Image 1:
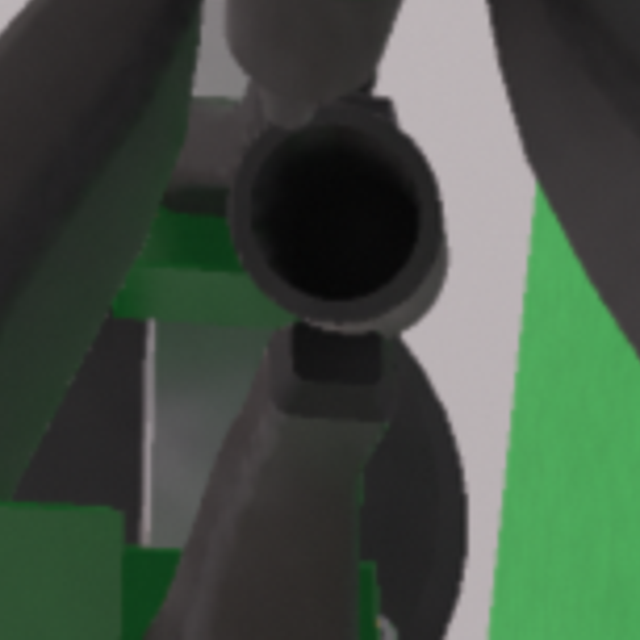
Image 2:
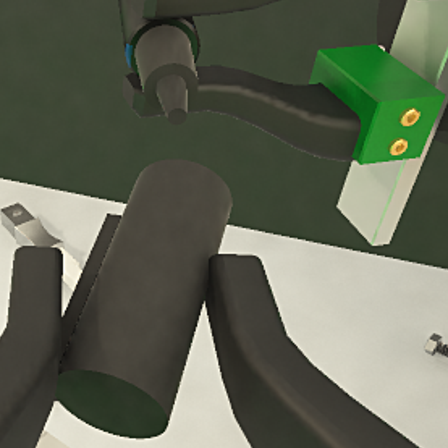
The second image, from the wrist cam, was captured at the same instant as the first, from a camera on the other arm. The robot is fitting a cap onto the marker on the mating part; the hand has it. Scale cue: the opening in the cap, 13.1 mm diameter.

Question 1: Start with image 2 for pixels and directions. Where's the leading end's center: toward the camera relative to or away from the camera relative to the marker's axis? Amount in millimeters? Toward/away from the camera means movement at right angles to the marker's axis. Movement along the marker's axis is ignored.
away, 4.9 mm

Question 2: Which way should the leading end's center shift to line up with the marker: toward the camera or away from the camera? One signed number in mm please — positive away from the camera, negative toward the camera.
-4.9

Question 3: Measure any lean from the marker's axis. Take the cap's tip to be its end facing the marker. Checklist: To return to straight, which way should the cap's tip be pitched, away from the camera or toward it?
The tip should be pitched 4.8° away from the camera.

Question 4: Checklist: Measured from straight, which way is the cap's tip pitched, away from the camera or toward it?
The tip is pitched 4.8° toward the camera.

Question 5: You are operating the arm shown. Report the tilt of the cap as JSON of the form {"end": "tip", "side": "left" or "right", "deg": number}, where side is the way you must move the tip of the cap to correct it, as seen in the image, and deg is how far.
{"end": "tip", "side": "left", "deg": 21.3}

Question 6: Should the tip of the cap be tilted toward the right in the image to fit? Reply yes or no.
no

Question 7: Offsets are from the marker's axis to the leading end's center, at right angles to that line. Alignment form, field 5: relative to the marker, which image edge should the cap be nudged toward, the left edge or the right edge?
Right edge
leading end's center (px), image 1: (334, 211)
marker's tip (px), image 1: (288, 105)
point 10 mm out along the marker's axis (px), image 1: (275, 168)
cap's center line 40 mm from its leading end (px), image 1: (361, 249)
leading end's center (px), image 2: (183, 194)
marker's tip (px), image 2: (177, 116)
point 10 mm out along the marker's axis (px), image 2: (183, 145)
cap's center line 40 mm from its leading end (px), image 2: (113, 391)
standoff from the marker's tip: 17.4 mm
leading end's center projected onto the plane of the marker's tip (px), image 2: (172, 140)
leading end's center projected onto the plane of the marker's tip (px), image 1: (363, 106)

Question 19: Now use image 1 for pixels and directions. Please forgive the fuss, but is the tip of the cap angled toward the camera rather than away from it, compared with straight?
Yes

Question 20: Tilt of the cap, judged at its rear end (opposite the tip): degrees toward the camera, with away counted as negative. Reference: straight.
-21.1°
